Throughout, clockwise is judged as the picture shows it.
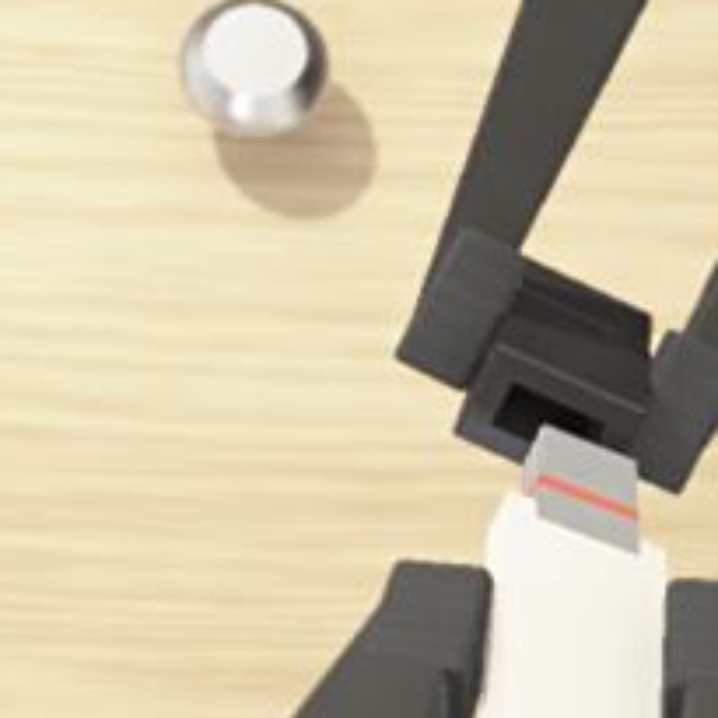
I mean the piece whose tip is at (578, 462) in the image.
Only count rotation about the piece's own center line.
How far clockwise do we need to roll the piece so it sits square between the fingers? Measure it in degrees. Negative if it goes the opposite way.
-22
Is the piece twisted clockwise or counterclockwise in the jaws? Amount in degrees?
clockwise, 22 degrees
